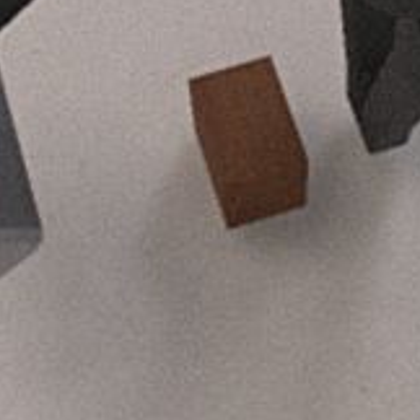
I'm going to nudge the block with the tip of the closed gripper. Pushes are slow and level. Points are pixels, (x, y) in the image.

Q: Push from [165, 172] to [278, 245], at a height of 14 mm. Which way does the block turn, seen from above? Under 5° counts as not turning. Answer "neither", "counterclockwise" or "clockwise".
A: counterclockwise
